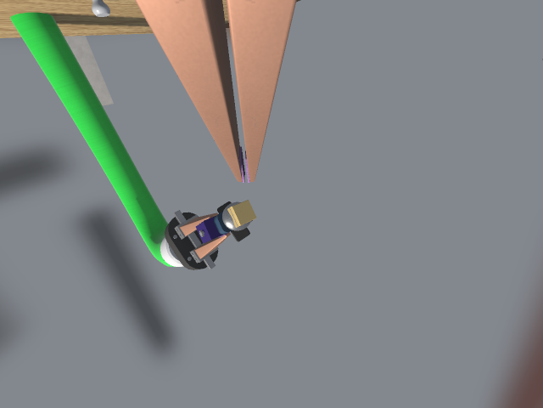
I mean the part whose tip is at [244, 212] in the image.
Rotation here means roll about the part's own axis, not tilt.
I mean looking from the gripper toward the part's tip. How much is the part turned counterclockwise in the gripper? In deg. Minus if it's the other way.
9
